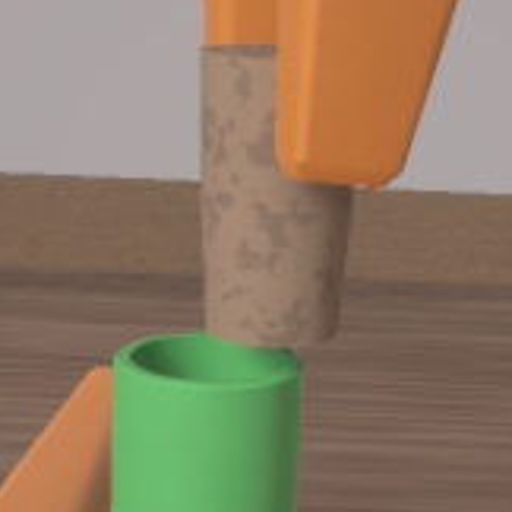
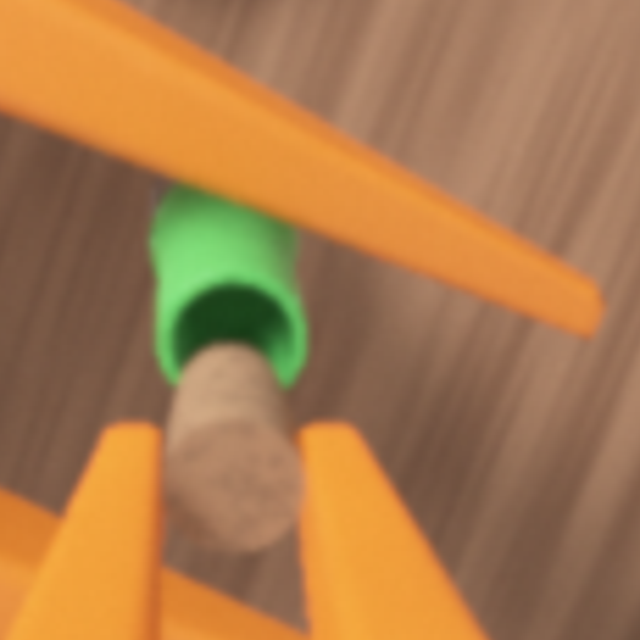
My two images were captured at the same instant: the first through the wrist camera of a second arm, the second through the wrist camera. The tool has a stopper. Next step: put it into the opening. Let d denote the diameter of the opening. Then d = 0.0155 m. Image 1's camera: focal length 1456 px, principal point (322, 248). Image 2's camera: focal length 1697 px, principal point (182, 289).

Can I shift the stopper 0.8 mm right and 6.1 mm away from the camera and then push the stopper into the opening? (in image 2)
No. That move goes the wrong way. Move the stopper 0.8 mm right and 6.1 mm towards the camera. Then push it straight in.

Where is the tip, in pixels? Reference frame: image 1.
(271, 328)

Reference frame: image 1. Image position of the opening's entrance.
(209, 357)

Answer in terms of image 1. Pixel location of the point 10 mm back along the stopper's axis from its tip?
(275, 228)

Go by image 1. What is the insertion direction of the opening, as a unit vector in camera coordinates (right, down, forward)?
[-0.05, 0.98, 0.21]

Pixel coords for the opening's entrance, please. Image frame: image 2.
(232, 341)

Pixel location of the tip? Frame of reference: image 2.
(230, 396)

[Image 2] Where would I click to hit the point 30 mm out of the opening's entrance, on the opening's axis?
(240, 434)

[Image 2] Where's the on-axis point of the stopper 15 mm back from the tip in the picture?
(231, 443)

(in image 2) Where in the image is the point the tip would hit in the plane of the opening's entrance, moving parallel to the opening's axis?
(229, 388)

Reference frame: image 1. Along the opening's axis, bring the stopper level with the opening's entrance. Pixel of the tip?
(270, 354)

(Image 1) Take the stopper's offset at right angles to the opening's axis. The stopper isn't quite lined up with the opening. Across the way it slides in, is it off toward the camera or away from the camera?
away

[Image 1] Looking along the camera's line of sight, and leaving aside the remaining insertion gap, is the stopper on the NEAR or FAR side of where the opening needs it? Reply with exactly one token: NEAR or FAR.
FAR
